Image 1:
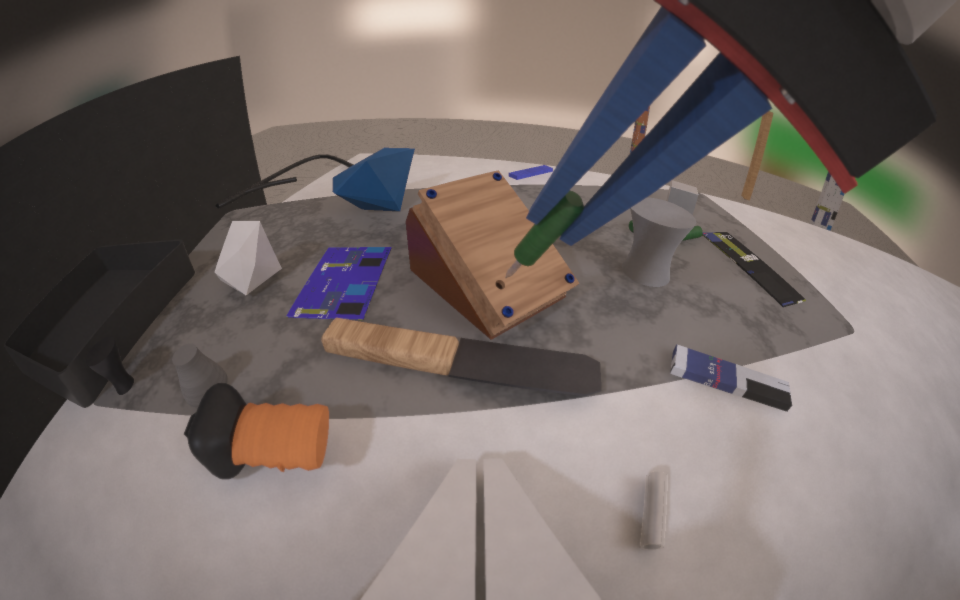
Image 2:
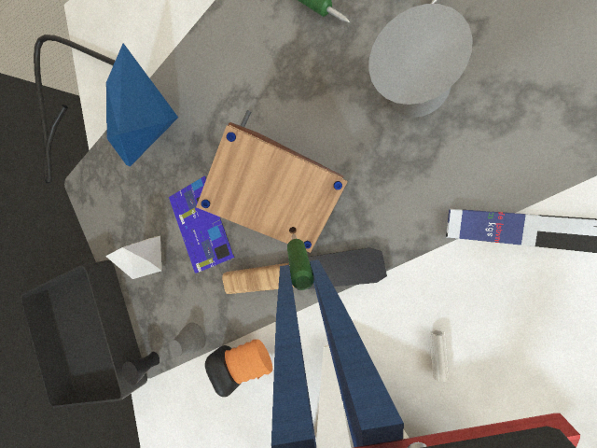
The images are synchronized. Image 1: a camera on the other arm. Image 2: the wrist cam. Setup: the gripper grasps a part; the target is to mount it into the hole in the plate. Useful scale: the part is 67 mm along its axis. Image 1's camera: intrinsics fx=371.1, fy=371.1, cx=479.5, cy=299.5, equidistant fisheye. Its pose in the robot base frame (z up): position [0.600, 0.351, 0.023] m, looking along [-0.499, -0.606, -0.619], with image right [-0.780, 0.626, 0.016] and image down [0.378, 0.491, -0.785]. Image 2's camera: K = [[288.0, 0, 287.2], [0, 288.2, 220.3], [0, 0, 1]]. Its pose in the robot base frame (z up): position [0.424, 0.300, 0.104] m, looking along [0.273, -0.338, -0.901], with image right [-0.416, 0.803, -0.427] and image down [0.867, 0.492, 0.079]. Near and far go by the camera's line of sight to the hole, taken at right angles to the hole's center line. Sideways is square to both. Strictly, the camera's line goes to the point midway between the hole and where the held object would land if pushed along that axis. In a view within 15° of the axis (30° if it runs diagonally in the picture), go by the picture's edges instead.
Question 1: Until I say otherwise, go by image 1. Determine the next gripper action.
It's lined up and straight, so push it straight in.
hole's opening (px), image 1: (500, 284)
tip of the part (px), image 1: (505, 277)
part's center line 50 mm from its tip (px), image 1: (552, 223)
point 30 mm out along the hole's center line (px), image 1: (524, 256)
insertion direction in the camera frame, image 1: [-0.34, 0.41, 0.85]
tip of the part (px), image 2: (293, 233)
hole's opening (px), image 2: (292, 230)
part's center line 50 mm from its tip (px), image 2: (299, 266)
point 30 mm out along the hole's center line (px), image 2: (296, 246)
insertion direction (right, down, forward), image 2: [-0.06, -0.33, 0.94]
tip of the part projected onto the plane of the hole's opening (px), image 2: (292, 230)
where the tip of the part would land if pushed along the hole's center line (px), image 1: (500, 284)
